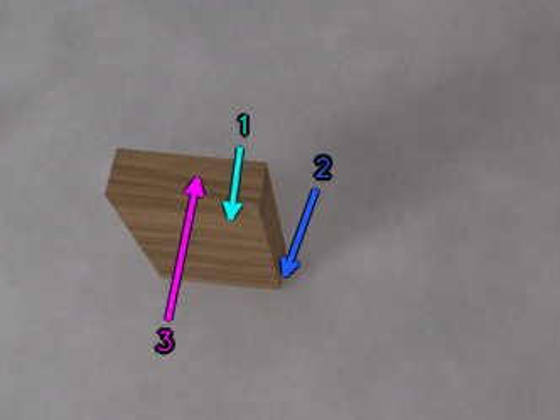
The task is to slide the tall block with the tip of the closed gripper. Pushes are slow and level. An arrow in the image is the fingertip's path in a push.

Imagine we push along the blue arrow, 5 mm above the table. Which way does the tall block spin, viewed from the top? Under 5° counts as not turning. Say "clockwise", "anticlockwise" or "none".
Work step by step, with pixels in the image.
The push goes from [315, 190] to [285, 273].
In the image, it goes mostly down.
The center of mass is at [207, 227]. Projected to the push's height, it's at [223, 262].
The push's line passes right of the center of mass.
Pushing down, right of the center of mass, turns it clockwise.
Answer: clockwise
